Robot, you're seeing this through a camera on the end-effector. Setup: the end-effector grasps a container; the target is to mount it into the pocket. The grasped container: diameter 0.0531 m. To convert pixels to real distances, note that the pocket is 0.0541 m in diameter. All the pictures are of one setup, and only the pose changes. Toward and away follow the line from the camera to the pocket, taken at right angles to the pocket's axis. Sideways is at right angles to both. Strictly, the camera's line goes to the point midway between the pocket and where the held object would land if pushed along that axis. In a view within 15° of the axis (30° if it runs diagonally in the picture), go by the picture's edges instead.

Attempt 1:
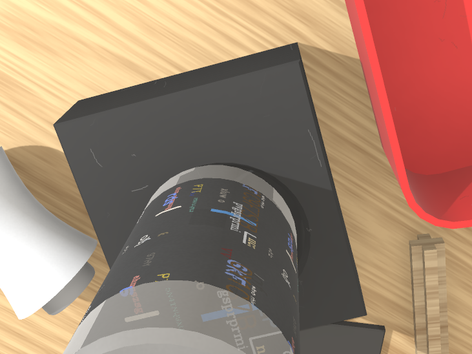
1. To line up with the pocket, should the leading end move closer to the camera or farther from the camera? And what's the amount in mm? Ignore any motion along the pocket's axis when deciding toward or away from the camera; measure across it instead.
2.6 mm farther
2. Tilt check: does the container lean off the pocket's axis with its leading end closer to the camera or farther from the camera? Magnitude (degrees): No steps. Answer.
3.4° farther
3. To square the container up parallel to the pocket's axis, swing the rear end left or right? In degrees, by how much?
1.7° right
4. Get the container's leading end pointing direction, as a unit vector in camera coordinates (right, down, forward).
[0.03, -0.25, 0.97]

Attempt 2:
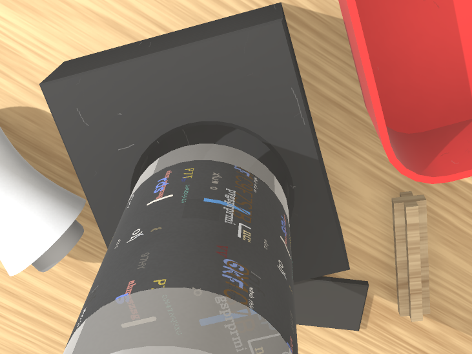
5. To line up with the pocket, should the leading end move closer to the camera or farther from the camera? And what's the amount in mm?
0.0 mm
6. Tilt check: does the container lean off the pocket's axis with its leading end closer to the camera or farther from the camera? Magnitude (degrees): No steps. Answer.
0.0°
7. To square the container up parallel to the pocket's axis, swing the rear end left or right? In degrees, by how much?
0.0°
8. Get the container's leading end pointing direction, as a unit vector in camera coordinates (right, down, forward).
[0.00, -0.35, 0.94]

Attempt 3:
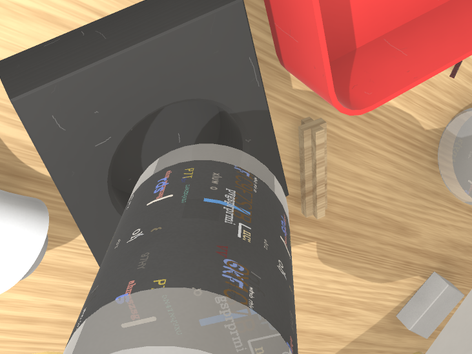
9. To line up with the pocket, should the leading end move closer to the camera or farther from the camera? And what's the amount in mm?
4.8 mm farther
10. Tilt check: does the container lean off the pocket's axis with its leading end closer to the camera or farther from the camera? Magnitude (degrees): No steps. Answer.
24.3° farther
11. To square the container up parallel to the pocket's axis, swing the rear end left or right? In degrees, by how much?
20.5° right
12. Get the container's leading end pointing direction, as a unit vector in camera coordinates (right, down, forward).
[0.00, -0.35, 0.94]

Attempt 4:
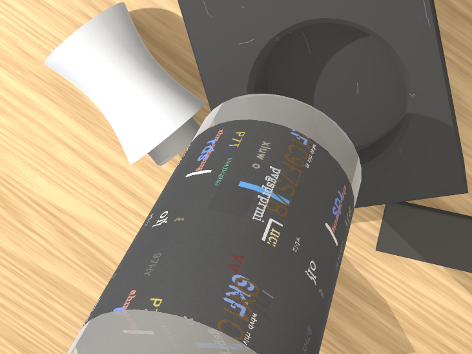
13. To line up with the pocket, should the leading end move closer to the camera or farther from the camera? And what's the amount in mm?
14.3 mm closer
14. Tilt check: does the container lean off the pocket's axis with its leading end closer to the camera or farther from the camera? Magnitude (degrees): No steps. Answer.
16.8° closer
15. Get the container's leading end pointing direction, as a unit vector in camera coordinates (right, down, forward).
[0.27, -0.59, 0.76]

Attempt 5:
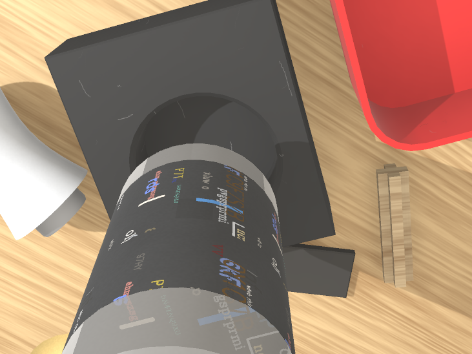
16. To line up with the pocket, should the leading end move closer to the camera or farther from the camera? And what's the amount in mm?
3.9 mm closer
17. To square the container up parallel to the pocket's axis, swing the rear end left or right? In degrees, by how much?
2.6° left
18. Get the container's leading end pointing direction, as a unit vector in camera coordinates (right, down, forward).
[-0.04, -0.35, 0.93]
